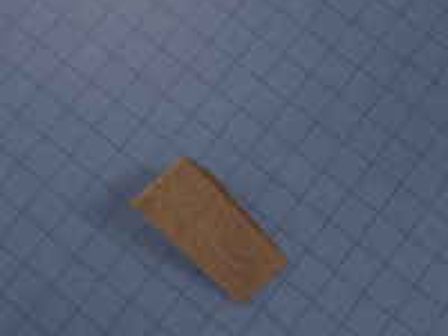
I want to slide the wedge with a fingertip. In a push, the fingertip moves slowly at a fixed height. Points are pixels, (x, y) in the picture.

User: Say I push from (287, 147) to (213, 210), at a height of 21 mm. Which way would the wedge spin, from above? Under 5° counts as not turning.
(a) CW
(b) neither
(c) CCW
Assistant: b
